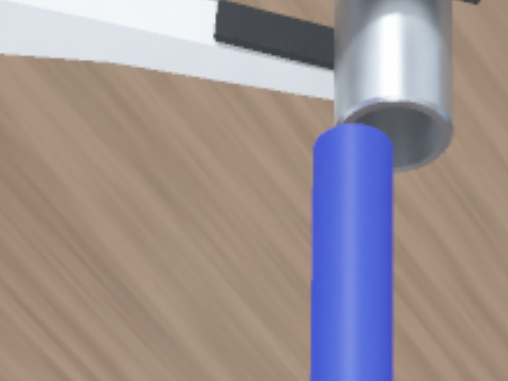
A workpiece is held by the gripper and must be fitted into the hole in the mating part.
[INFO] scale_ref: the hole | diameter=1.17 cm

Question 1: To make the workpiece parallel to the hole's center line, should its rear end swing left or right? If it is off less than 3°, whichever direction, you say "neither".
neither
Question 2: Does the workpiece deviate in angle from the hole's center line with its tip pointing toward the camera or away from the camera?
away
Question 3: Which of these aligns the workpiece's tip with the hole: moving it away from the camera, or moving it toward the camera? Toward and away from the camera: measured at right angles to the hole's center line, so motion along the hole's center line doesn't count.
away
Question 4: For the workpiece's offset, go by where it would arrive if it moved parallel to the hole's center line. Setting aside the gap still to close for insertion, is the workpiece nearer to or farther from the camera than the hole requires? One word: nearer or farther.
nearer
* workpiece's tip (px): (353, 151)
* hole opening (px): (393, 138)
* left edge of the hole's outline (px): (346, 139)
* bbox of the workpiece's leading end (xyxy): [313, 124, 393, 176]
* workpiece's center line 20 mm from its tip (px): (352, 311)
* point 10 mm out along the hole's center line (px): (393, 215)
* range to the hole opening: 14.0 cm
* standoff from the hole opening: 5 mm
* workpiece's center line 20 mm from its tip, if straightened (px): (353, 314)
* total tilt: 2.2°
